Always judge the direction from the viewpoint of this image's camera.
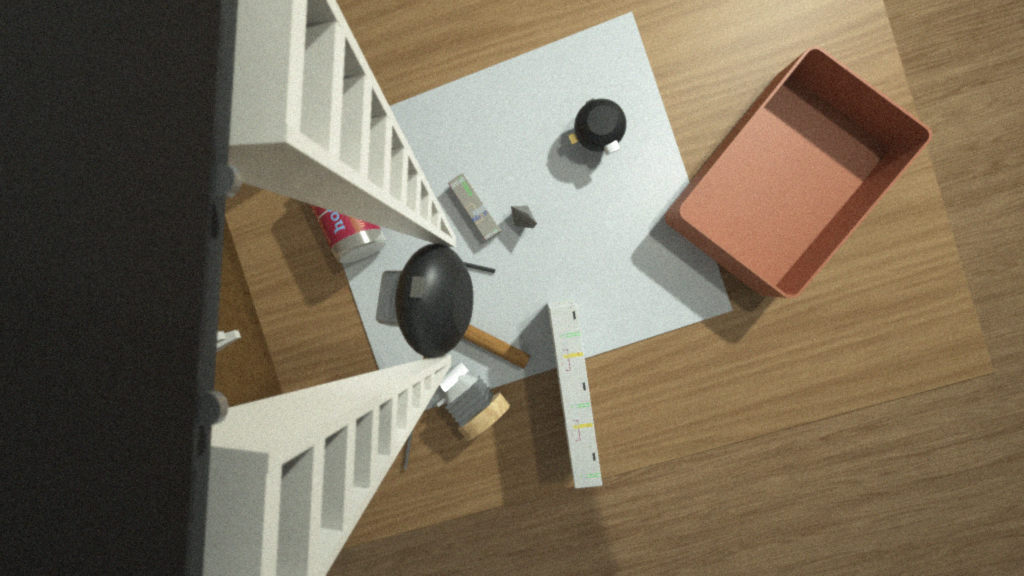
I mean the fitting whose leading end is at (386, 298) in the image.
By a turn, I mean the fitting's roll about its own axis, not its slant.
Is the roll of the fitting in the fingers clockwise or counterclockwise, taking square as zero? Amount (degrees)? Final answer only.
11.0 degrees clockwise
